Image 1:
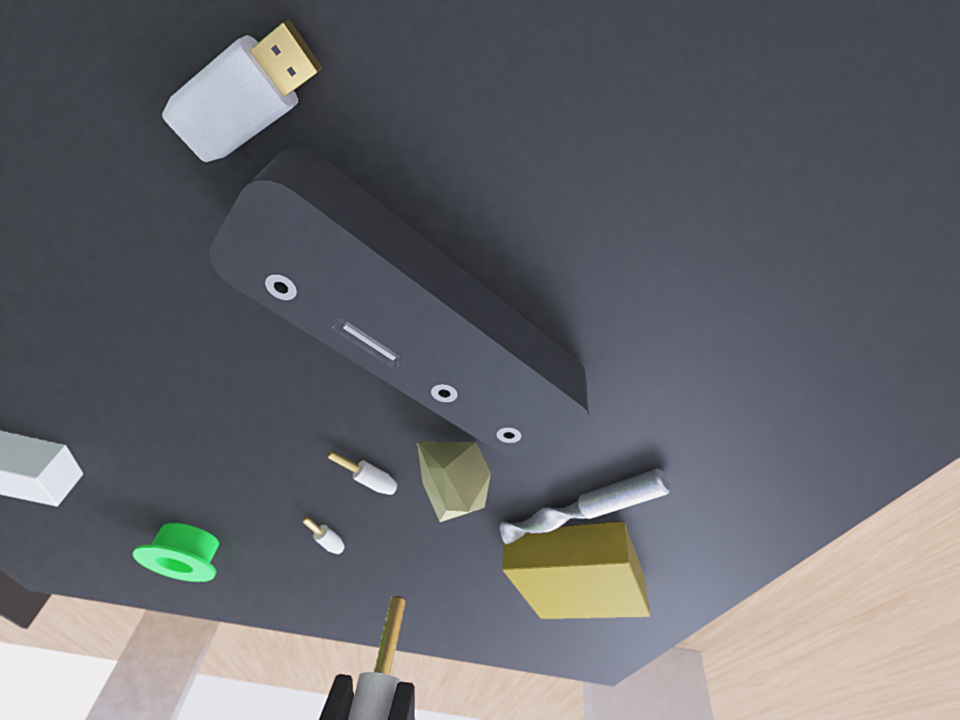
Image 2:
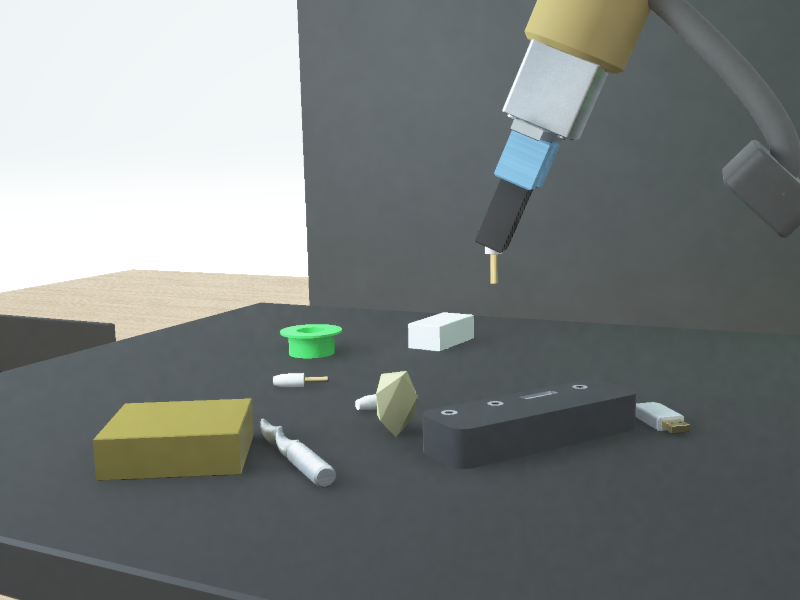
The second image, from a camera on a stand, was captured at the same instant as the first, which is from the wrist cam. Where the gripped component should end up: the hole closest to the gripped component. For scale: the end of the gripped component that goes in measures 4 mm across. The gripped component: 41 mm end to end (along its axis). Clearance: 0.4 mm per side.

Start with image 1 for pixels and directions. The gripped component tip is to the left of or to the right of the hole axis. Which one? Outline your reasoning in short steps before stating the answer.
Tip at (398, 598), hole at (444, 393)
Gap along the axis ≈ 71.2 mm
Pushed straight in, it lands at (442, 393)
Its miss has a component of 1.7 px to the left
Scale that way ≈ 2.74 px/mm
Offset = 1.7 / 2.74 = 0.6 mm
Final answer: Left

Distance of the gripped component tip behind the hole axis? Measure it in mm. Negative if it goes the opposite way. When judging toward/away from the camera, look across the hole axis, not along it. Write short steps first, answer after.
Image 1: tip at (398, 598), hole at (444, 393)
Image 2: tip at (494, 284), hole at (495, 403)
Let g be the gap along the axis, d the offset away from image 1's camera, and s the offset to the right in image 1
s ≈ -0.6 mm
In image 1 it looks 54.5 mm out along the axis: 0.76 g + 0.65 d = 54.5
In image 2 it looks -0.2 mm across the axis (right is positive): -0.92 d - 0.39 s = -0.2
Solving: g = 71.3 mm, d = 0.5 mm
Final answer: 0.5
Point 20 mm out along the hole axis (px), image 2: (495, 370)
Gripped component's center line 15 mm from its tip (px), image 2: (493, 258)
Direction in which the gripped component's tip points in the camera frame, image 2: [0.02, 0.99, 0.16]
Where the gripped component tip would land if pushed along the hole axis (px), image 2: (495, 403)
